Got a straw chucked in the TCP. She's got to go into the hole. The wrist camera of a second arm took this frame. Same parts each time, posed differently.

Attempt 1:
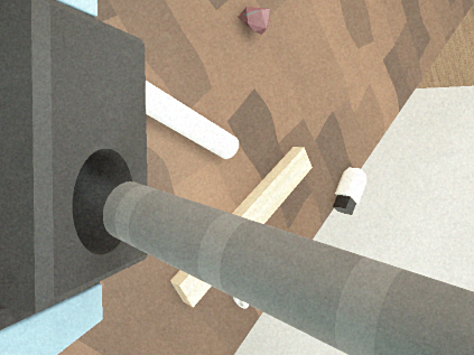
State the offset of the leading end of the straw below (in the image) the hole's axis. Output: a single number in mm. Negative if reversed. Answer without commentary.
1.0
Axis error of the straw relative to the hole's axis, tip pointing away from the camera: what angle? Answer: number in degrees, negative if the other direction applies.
18
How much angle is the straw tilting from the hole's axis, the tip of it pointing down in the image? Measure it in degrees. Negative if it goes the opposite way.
-12
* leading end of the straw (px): (126, 209)

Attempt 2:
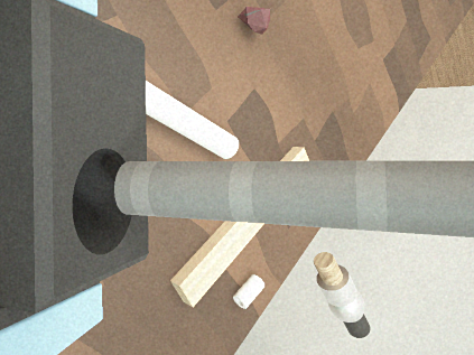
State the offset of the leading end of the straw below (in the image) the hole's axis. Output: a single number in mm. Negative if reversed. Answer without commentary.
-1.7
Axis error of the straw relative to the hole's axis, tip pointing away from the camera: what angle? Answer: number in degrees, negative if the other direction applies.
0
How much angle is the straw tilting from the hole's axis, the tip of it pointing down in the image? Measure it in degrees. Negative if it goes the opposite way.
0
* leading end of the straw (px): (129, 187)

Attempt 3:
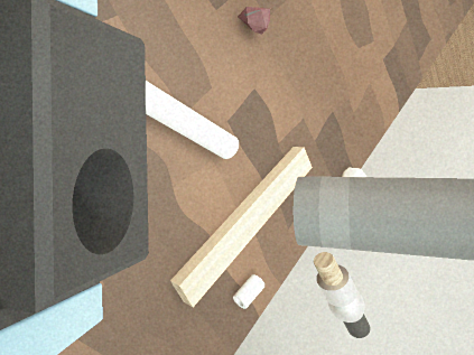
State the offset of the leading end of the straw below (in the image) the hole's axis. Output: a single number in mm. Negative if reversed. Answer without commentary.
0.0
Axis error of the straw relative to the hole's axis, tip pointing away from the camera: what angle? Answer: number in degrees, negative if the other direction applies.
0
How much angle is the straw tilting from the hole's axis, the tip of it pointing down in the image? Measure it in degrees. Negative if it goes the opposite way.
0
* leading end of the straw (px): (299, 210)

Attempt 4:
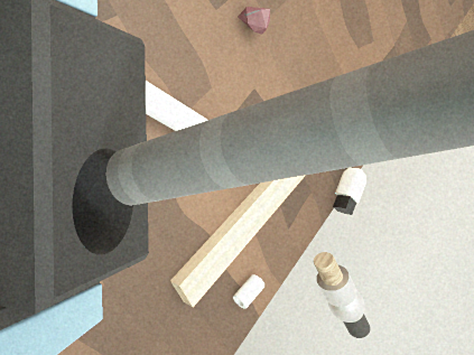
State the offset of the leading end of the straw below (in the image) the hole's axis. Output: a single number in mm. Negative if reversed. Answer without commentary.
-3.0
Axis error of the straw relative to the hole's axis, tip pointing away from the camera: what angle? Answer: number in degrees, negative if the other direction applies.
20
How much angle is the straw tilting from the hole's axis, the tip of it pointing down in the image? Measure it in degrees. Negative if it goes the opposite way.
9
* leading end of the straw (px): (129, 176)

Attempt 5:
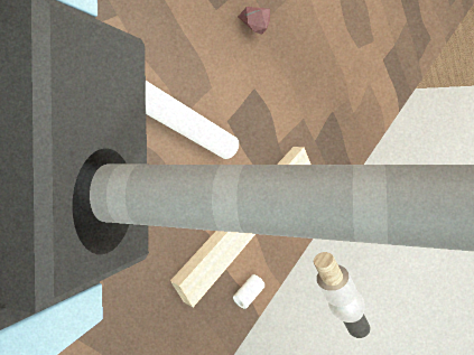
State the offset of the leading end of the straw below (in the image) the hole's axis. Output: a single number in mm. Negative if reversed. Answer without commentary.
-0.9
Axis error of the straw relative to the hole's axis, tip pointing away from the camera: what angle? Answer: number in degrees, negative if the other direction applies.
0
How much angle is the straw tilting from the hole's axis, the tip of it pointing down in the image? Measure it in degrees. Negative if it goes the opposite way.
0
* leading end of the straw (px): (107, 192)

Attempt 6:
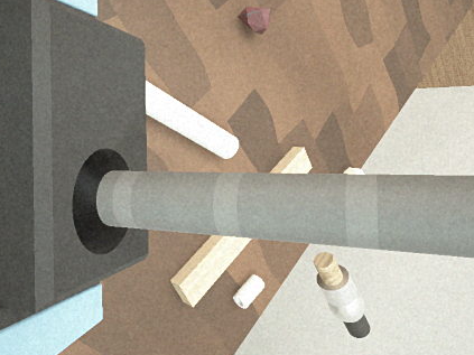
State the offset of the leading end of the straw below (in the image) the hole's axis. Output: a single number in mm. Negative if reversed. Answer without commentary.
-0.3
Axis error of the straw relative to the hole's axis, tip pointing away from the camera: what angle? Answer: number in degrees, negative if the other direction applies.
0
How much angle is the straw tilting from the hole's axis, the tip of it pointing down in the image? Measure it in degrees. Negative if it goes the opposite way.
0
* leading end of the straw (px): (112, 198)
